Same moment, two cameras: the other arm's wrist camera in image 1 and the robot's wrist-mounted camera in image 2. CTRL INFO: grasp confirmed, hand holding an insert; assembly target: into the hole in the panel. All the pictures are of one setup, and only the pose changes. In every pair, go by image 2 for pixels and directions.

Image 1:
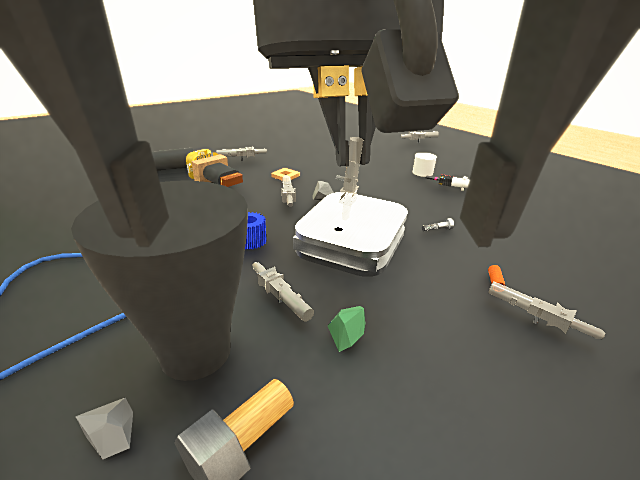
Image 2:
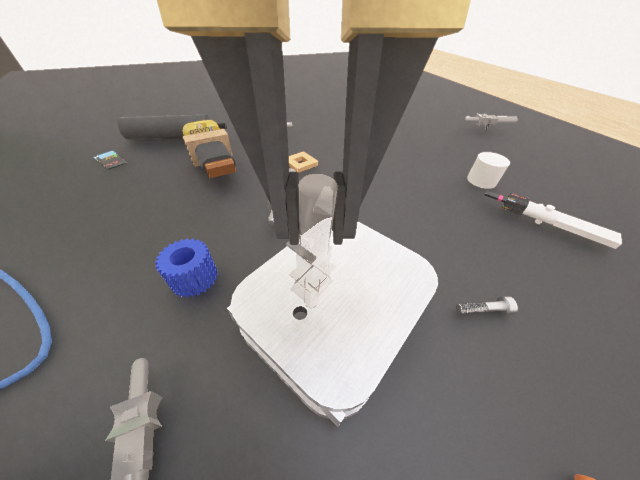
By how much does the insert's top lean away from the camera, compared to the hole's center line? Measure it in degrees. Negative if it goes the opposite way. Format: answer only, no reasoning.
-5
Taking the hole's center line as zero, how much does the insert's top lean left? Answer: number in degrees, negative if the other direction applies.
-1
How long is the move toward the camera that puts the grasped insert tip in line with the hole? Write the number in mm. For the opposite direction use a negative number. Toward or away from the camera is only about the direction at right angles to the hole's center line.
0
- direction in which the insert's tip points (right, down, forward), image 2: [-0.05, 0.62, 0.78]

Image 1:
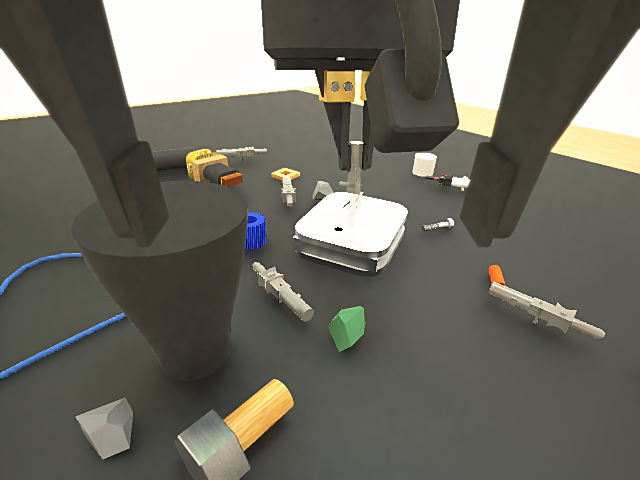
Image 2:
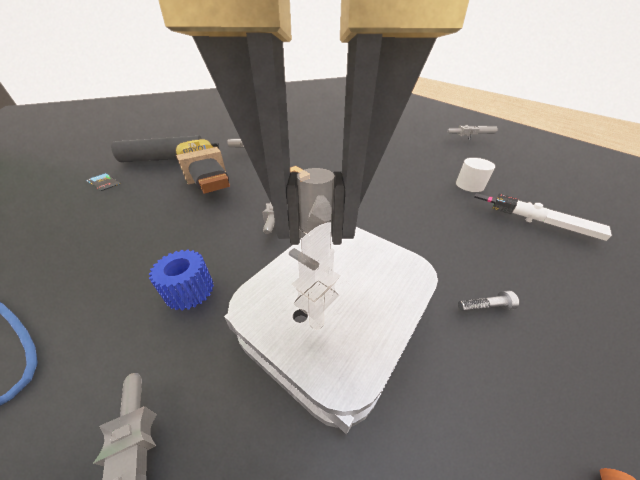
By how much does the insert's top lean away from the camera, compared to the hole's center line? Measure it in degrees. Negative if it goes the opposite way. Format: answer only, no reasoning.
3
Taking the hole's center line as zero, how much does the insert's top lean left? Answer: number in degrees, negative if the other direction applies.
0
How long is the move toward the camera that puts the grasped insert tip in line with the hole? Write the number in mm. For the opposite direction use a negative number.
-8
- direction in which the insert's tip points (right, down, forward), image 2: [0.00, 0.78, 0.62]

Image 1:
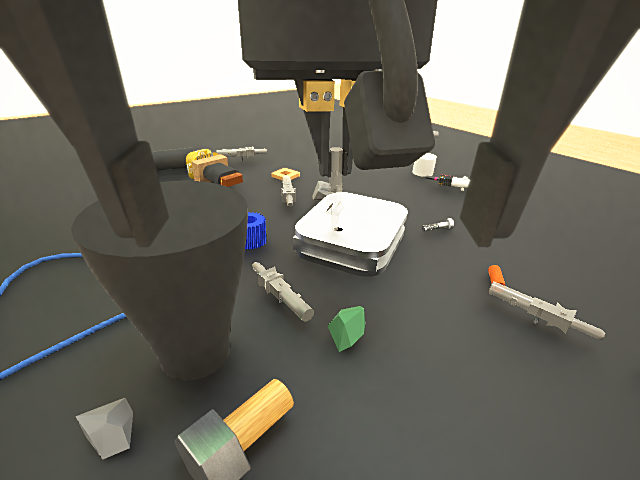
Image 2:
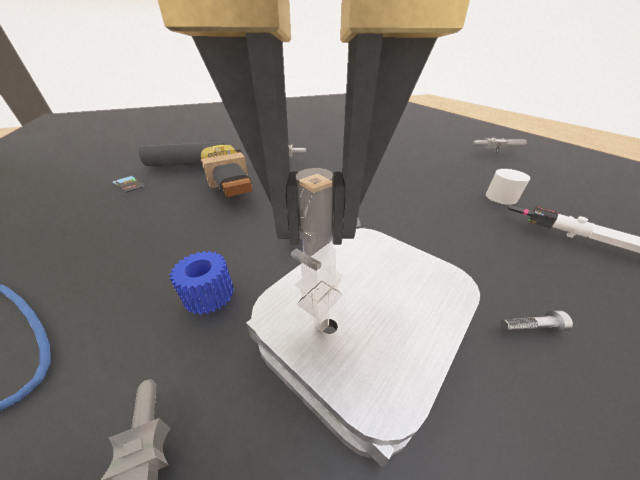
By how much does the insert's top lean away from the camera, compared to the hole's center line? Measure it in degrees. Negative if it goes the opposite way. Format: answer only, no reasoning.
0
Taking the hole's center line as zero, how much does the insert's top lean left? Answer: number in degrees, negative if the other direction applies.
2
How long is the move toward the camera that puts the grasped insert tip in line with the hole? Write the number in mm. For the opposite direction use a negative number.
0
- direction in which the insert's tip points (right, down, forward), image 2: [0.03, 0.78, 0.62]

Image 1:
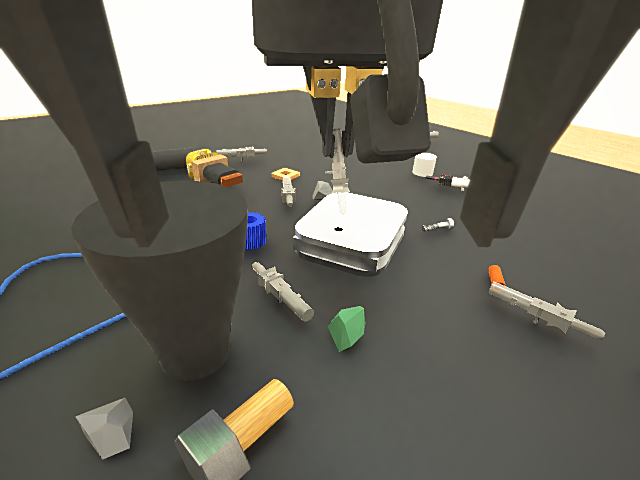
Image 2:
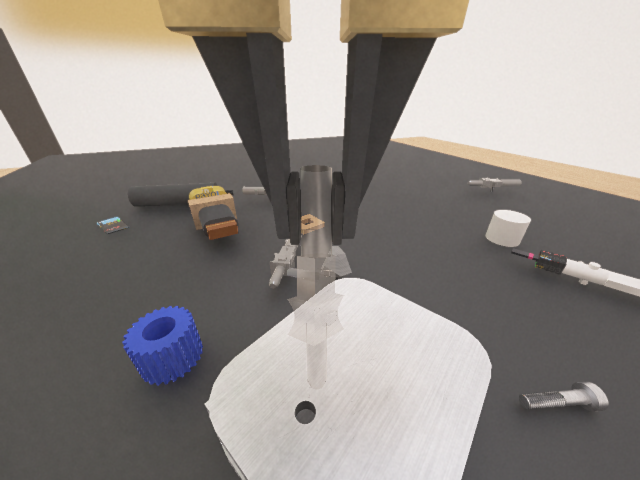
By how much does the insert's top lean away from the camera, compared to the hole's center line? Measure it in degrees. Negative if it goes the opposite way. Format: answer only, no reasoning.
26
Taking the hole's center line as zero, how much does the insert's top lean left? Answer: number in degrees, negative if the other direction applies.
-1
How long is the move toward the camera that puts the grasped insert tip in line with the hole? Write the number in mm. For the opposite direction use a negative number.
1
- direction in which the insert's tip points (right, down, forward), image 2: [0.00, 1.00, 0.07]

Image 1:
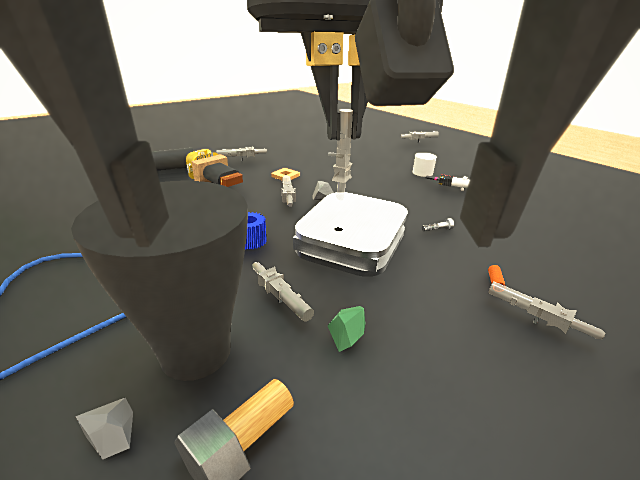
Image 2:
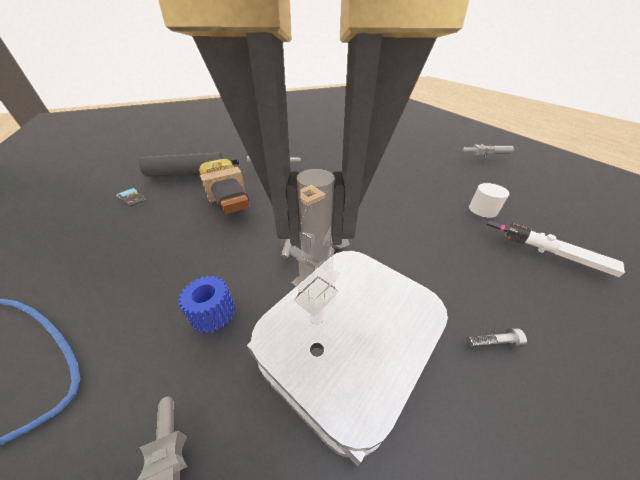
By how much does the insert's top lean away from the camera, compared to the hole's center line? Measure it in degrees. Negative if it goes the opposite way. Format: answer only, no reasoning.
0
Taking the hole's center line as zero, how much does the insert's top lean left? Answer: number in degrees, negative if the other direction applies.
0
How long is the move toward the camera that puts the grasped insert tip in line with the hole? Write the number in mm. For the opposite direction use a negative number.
0
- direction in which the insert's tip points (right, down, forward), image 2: [0.00, 0.75, 0.66]

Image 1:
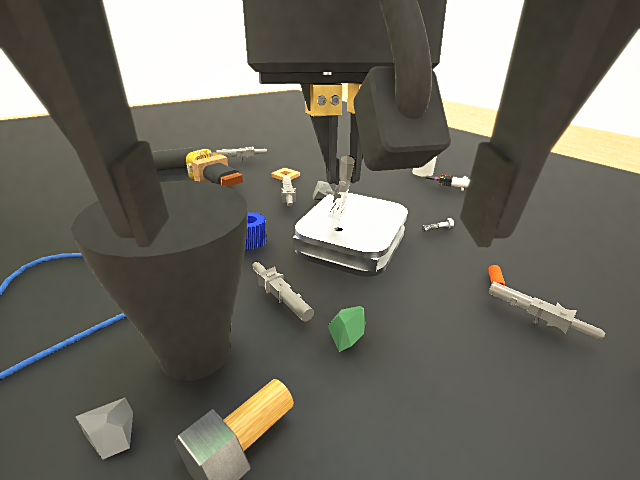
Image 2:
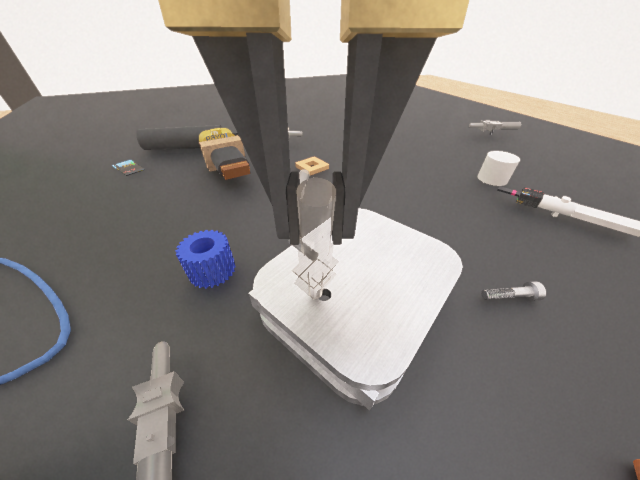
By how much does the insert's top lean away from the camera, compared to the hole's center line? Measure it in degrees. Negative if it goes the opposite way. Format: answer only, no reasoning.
-16
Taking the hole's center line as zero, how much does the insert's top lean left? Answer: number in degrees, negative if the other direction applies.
-1
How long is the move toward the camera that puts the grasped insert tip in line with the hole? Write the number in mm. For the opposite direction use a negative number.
0
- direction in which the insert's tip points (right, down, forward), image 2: [-0.02, 0.54, 0.84]
